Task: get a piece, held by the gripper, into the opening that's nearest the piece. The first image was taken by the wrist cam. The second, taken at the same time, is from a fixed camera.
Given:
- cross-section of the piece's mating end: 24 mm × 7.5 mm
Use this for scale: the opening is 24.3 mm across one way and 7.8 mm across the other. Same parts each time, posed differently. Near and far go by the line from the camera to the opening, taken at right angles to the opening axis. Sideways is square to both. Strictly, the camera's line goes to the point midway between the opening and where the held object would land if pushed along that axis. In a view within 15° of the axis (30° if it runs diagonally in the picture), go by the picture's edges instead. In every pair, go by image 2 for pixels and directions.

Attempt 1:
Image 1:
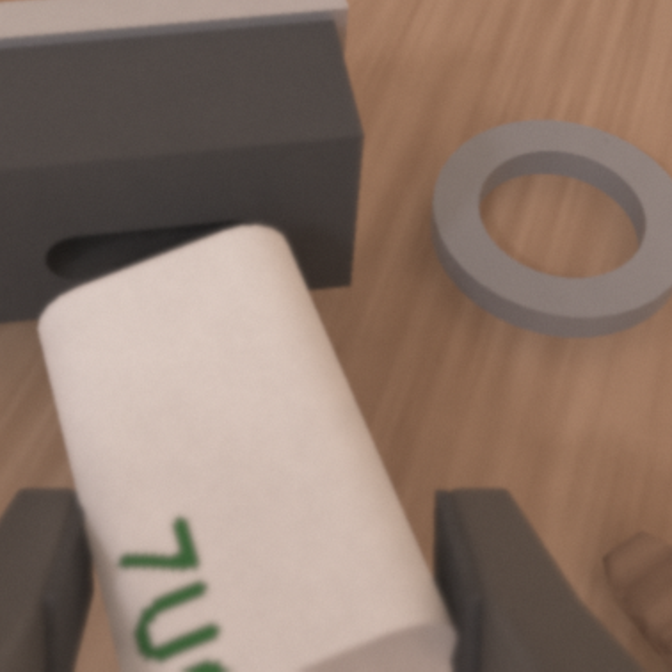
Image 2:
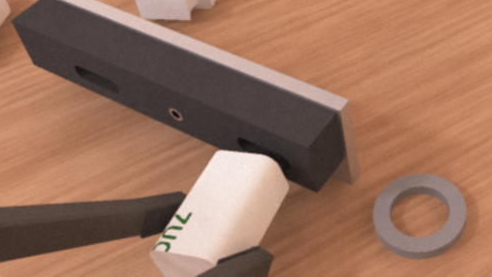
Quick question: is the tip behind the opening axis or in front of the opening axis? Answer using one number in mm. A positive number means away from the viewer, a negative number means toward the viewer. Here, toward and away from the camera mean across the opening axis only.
0.1

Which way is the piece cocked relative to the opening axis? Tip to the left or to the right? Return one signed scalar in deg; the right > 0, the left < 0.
-9

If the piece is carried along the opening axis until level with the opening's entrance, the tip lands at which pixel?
[263, 153]

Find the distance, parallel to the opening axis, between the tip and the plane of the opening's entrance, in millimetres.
1.1 mm

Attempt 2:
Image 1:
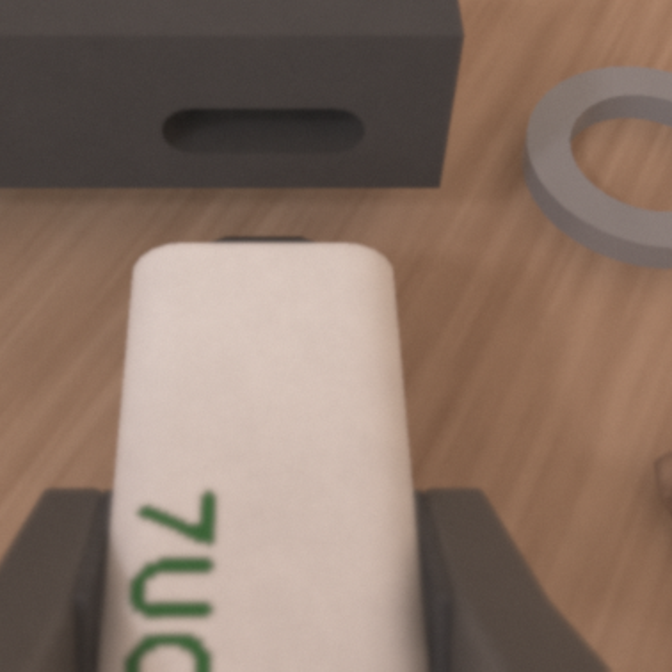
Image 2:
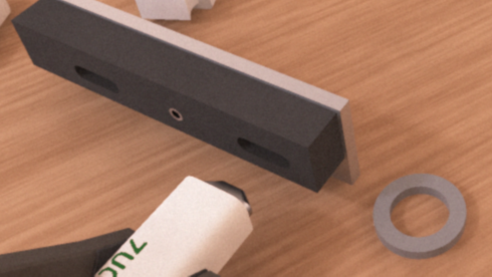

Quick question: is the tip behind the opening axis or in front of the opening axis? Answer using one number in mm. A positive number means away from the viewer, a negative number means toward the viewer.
0.0

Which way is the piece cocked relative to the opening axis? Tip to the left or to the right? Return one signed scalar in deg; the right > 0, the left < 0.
0

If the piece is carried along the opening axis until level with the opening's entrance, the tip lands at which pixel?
[263, 153]

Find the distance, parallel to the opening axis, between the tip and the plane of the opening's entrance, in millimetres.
17.3 mm

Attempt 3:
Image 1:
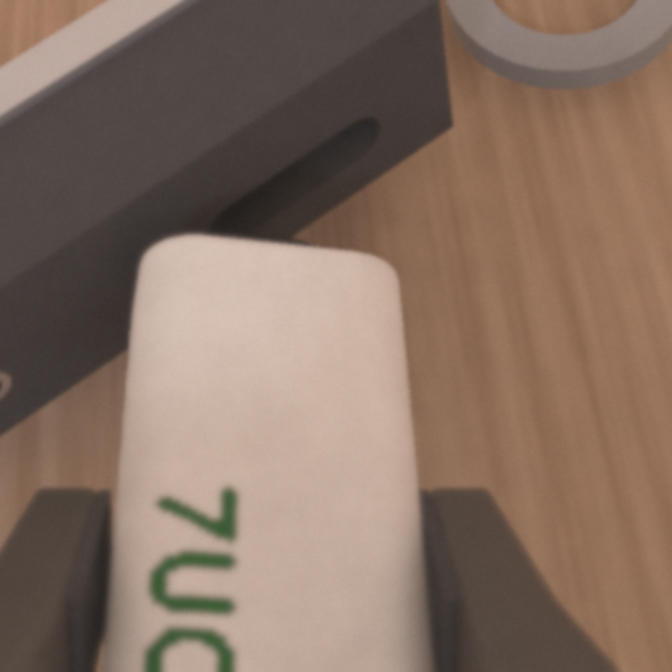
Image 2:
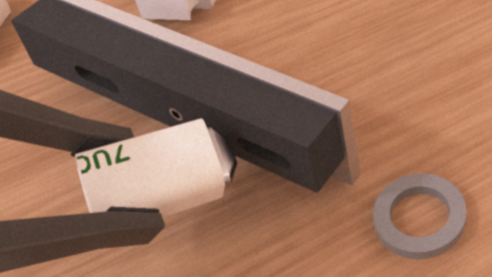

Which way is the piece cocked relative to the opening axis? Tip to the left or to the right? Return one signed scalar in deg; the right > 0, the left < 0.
31

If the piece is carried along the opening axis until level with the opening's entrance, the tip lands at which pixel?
[243, 139]

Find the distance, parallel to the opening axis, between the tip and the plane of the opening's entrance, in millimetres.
6.6 mm

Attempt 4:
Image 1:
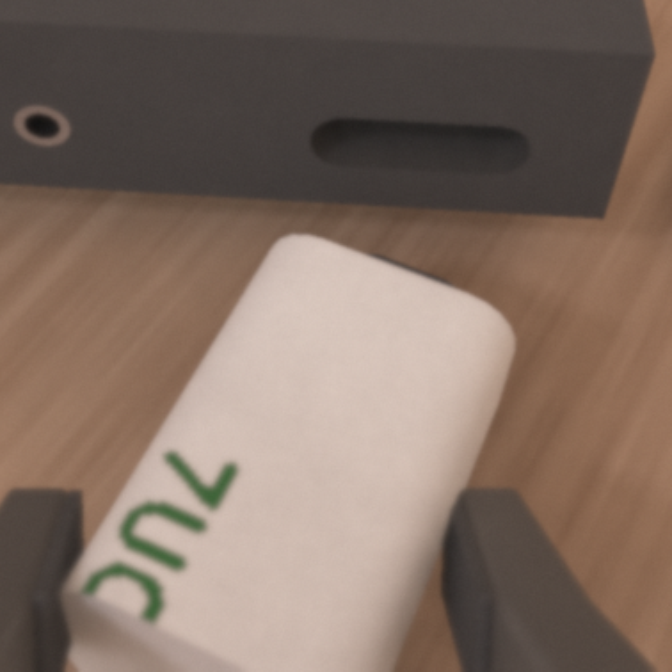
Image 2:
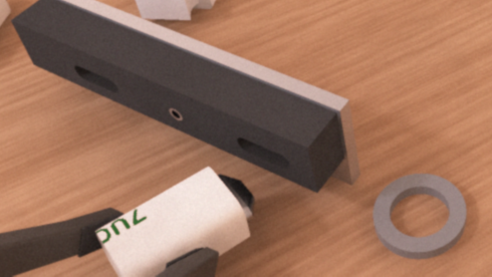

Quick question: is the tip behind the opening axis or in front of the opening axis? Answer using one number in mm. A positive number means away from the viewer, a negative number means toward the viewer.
7.3

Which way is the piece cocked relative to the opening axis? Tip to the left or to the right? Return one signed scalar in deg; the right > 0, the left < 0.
19

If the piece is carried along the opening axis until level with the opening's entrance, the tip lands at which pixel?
[266, 167]

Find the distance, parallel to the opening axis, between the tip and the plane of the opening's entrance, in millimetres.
11.6 mm

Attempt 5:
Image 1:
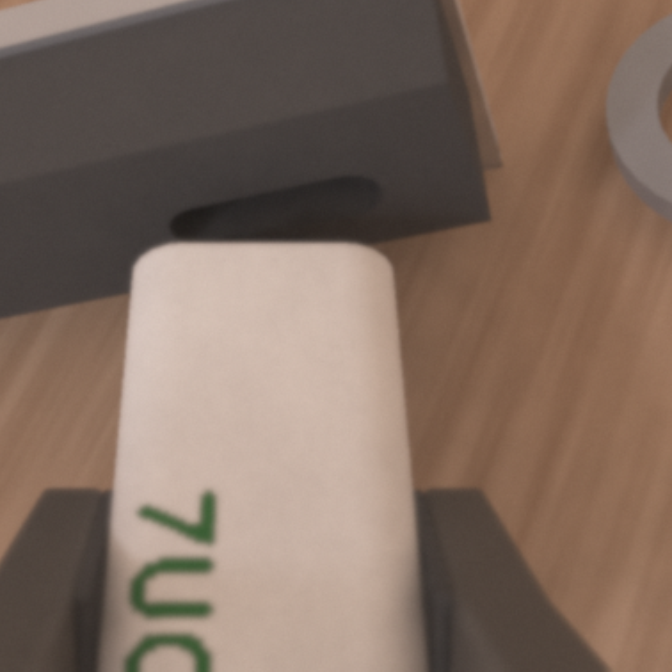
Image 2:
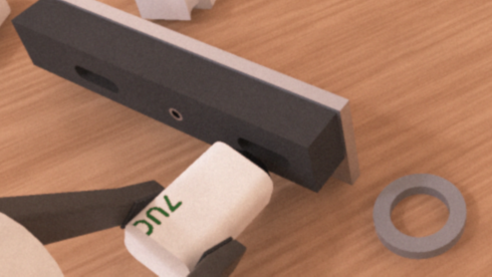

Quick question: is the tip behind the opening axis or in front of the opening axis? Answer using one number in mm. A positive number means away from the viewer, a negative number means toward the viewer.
2.7

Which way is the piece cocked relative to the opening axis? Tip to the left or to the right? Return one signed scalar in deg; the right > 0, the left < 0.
3

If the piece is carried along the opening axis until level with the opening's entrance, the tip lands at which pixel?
[259, 154]

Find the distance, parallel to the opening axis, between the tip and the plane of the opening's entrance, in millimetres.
2.8 mm
